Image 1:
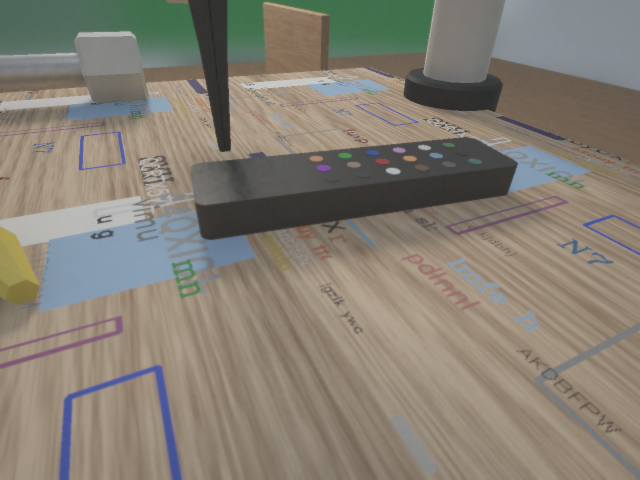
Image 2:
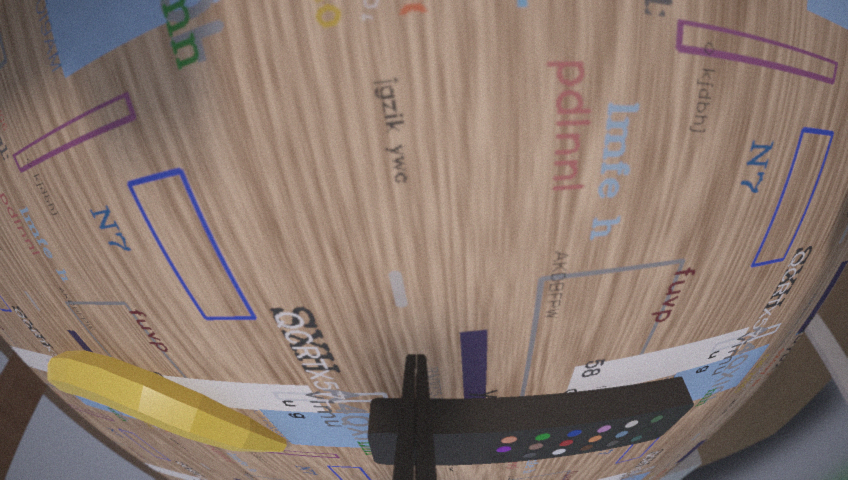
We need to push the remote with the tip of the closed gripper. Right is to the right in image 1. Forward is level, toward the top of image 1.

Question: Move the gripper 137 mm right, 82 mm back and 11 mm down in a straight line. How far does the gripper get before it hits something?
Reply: About 46 mm
